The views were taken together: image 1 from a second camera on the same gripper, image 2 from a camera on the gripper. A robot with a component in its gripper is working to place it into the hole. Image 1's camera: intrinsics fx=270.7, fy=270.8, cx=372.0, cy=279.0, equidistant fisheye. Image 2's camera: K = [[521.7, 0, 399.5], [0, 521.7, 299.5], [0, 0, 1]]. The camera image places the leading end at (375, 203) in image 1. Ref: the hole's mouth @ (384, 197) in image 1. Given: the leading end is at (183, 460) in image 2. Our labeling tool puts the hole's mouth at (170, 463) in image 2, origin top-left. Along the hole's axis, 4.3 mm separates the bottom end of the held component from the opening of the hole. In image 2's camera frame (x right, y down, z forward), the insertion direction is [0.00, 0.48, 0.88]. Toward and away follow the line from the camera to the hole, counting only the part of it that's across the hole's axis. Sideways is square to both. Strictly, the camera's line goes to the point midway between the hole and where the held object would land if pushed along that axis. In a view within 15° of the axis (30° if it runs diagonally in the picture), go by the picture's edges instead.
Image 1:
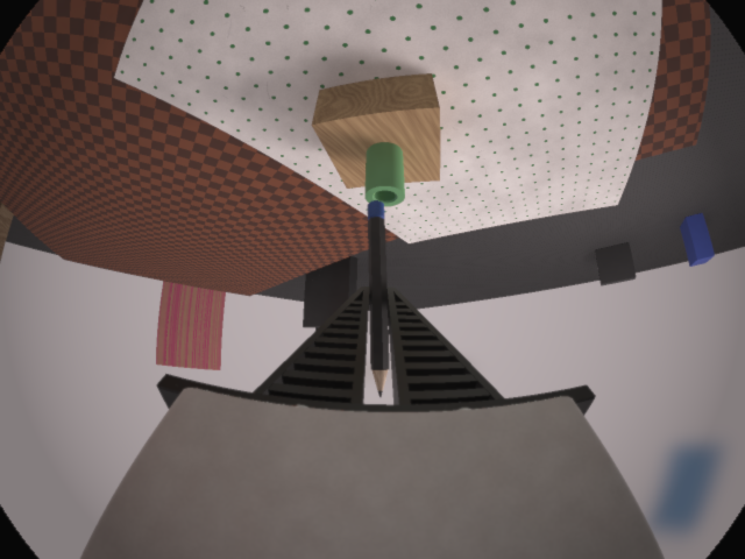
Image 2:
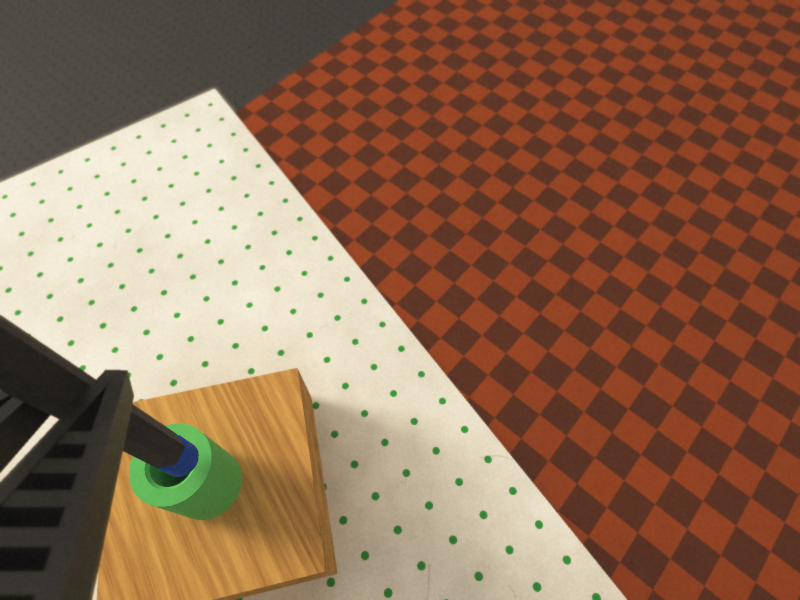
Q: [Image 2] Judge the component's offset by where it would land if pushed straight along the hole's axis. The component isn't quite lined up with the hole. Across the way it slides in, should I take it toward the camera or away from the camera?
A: away

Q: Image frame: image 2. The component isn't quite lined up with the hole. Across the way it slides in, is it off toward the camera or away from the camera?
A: toward

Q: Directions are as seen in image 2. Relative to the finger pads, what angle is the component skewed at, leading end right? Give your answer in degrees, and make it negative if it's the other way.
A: 3

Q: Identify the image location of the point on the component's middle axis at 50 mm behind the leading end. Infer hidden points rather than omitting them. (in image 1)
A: (378, 292)

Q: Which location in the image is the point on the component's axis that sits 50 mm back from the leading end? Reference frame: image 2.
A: (79, 399)

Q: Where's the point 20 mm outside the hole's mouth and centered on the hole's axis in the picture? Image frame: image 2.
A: (139, 446)

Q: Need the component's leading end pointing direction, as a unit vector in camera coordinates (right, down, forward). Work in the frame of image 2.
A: [0.04, 0.50, 0.87]

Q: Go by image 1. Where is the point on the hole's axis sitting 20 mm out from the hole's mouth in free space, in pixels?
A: (385, 229)

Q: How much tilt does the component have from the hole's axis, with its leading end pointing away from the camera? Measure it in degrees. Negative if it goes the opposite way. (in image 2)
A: -2

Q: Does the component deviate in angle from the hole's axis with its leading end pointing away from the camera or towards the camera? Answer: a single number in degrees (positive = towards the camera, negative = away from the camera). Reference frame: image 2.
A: 2

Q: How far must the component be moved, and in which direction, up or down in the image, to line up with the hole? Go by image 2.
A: 2.3 mm down

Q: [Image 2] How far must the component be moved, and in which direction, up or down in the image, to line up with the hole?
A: 2.3 mm down

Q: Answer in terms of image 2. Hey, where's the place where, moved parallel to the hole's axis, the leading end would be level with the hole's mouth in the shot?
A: (188, 463)

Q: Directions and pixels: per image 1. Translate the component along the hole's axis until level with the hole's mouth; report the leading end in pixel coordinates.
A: (375, 197)

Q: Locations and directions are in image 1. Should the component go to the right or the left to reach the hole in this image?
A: The right

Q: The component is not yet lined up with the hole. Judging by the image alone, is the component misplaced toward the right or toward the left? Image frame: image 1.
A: Toward the left
